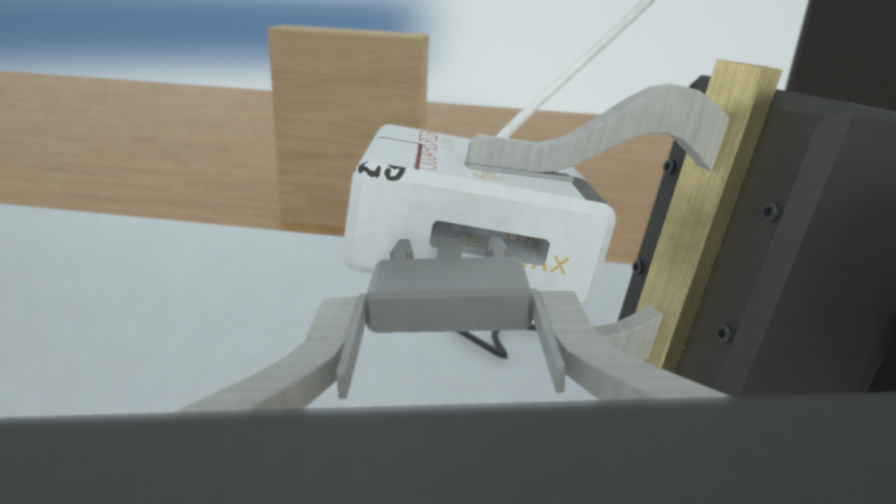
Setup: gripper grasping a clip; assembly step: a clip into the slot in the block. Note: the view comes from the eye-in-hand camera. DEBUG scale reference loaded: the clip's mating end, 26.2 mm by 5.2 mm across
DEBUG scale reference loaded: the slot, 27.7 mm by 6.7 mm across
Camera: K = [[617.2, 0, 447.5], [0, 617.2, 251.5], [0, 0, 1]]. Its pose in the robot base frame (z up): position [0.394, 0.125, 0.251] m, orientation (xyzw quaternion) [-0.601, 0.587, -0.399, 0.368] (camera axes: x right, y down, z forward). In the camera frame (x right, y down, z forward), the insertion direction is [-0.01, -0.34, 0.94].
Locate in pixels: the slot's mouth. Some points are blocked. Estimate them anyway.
(489, 243)
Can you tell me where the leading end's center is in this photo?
(449, 248)
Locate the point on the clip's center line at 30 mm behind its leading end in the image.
(448, 302)
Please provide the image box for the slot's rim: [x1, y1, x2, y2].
[428, 219, 551, 266]
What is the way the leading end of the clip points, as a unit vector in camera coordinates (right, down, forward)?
[0.01, -0.34, 0.94]
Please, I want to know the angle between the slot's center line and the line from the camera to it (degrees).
20°
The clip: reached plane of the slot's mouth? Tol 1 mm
yes
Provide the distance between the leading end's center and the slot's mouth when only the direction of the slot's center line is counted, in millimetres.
0.7 mm
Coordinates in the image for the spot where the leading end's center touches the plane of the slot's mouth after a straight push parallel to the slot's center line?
(449, 247)
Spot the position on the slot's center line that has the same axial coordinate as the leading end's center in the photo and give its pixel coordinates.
(489, 244)
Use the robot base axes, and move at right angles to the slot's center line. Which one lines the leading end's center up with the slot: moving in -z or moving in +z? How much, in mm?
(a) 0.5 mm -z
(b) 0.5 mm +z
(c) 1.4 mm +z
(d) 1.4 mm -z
c
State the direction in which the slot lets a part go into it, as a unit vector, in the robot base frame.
[1.00, 0.00, -0.07]
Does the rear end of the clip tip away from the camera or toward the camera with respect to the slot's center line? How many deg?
0°
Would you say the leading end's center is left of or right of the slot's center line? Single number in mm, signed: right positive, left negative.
-9.3
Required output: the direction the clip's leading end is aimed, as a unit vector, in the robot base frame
[1.00, -0.02, -0.08]
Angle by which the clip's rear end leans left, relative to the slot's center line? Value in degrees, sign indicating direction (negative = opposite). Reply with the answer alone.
1
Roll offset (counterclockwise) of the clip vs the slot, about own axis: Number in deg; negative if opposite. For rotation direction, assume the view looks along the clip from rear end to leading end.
12
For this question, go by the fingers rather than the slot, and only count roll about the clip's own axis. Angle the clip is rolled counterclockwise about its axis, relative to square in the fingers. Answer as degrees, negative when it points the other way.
0
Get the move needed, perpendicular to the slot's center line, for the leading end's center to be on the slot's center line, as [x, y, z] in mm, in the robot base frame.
[0.1, -9.2, 1.4]
